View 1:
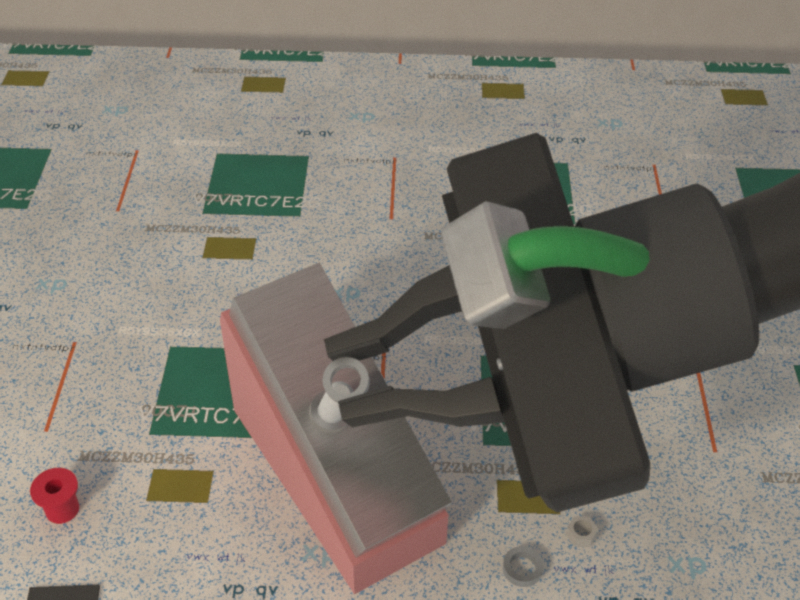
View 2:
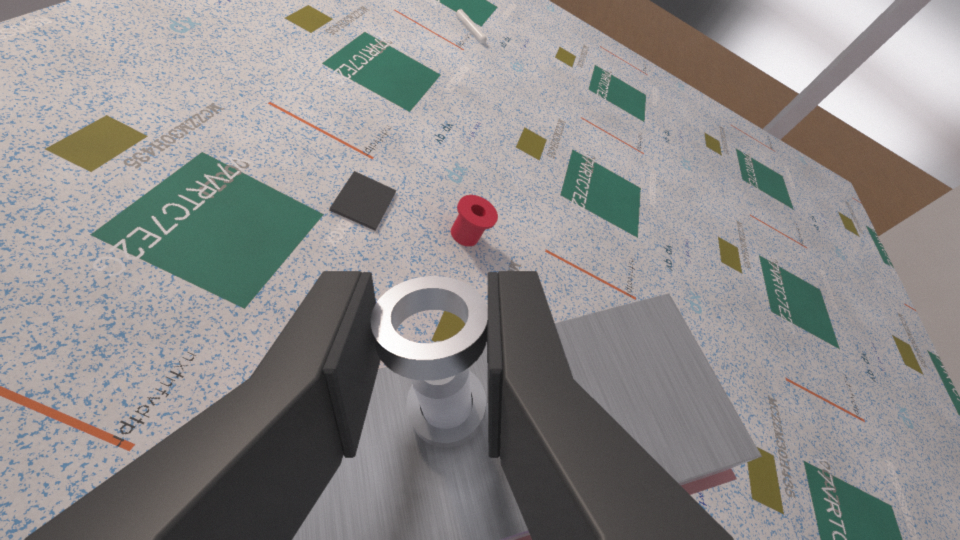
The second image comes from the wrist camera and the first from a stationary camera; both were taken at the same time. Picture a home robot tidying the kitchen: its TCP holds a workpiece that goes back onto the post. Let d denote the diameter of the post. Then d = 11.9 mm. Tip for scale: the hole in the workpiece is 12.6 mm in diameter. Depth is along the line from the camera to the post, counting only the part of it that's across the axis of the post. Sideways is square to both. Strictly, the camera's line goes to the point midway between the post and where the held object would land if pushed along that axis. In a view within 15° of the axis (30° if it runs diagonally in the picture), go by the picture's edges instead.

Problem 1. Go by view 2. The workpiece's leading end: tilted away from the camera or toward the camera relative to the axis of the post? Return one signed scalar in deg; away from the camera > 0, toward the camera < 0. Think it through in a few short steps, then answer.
Leading end at [431, 336]
10 mm back along its center line: [427, 292]
If it were straight, that would be at [425, 308]
The difference has a component of 16.8 px away from the camera
At about 5.72 px/mm, that's 16.8 / 5.72 = 2.9 mm
Its tail end leans asin(2.9 / 10) = 17° that way, so its leading end points toward the camera
So: -17
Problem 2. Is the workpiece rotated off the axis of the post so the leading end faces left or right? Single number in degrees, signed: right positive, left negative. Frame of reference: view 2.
-5
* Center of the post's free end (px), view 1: [340, 393]
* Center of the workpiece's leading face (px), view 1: [347, 382]
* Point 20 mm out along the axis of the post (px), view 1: [349, 377]
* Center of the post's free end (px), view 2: [438, 365]
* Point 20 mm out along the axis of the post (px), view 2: [428, 319]
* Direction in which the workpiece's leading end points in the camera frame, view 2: [0.00, 0.76, 0.65]
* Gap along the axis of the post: 13.8 mm
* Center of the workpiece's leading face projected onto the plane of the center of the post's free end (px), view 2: [438, 365]
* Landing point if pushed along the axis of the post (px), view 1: [341, 393]
